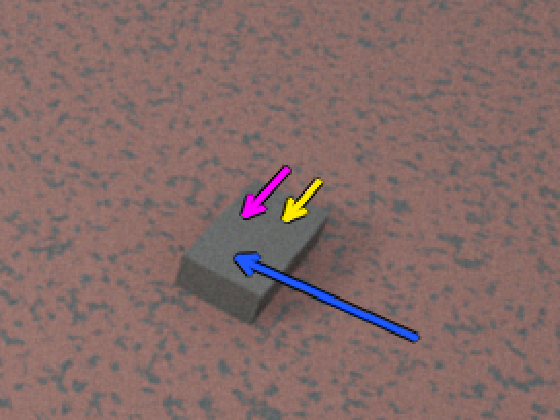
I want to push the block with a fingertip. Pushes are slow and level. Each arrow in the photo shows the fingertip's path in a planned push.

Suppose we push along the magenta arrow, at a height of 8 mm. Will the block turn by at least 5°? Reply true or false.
true
